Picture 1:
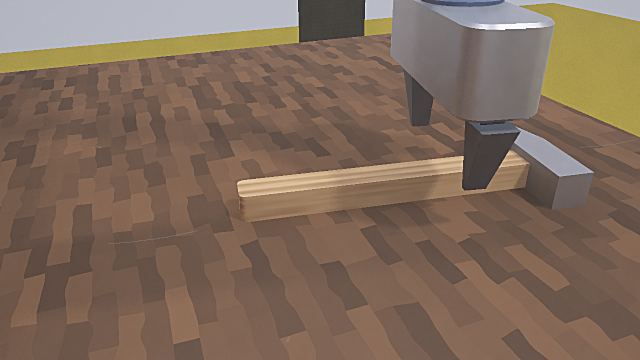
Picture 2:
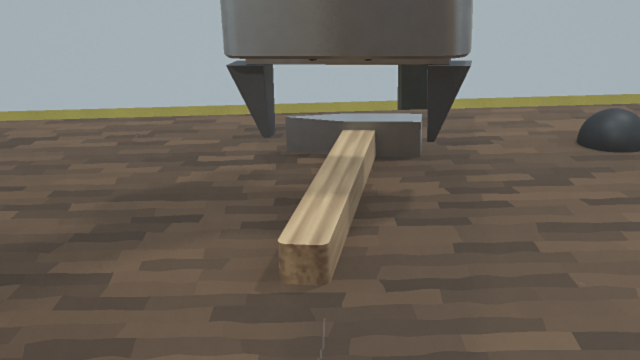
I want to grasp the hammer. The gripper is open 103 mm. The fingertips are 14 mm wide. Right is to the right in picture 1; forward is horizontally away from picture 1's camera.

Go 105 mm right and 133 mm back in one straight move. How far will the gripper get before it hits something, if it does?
All the way
